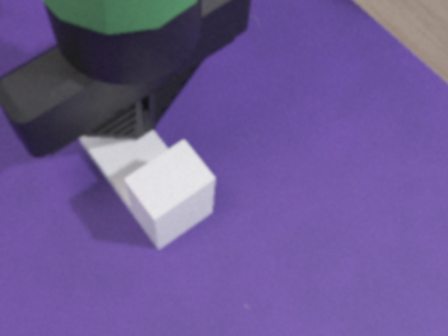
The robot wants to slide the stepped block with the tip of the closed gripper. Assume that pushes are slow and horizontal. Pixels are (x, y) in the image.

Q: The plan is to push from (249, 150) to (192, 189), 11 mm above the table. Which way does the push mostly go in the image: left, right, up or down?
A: left

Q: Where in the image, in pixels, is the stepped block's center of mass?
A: (158, 183)

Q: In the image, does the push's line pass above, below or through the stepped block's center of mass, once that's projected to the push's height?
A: Below it

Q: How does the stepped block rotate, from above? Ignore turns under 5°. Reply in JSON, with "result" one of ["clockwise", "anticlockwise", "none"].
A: {"result": "clockwise"}
